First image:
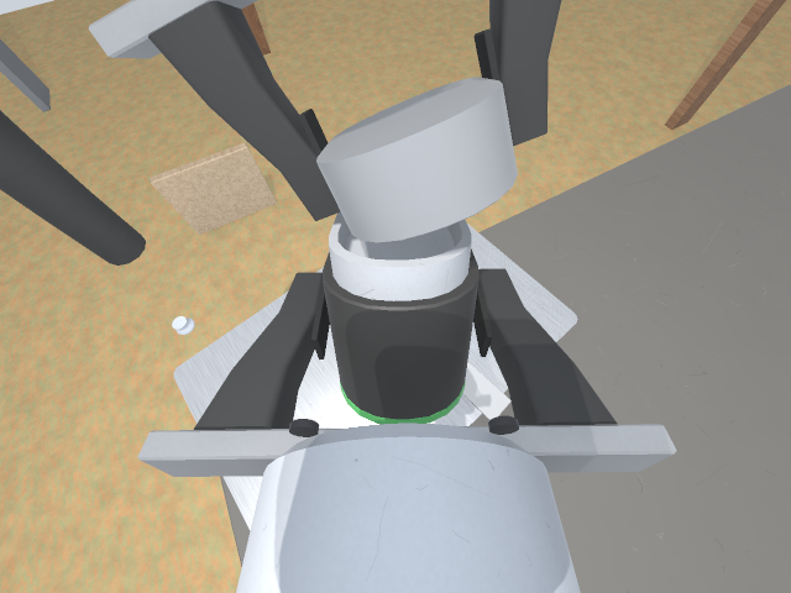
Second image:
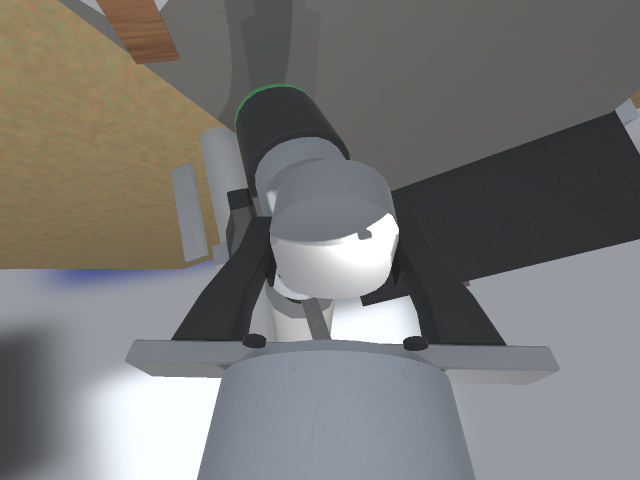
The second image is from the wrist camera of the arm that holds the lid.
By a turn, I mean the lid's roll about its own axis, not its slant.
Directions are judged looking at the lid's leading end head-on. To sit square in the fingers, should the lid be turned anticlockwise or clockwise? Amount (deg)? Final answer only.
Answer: 0°
